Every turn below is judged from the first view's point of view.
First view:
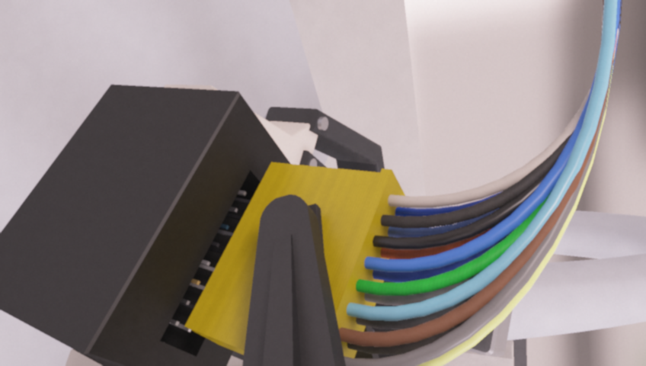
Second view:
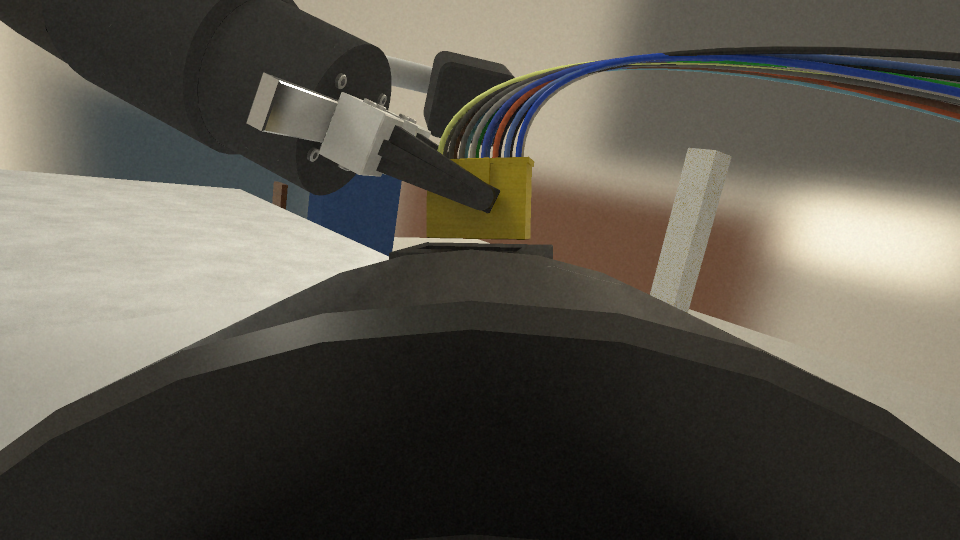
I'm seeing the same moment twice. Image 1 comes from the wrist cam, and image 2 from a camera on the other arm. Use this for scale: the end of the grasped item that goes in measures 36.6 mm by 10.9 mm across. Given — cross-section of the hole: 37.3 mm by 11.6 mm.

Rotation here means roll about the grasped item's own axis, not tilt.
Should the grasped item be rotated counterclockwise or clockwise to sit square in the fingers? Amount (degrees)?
counterclockwise, 4 degrees

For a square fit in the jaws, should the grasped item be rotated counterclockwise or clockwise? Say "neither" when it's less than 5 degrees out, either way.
neither
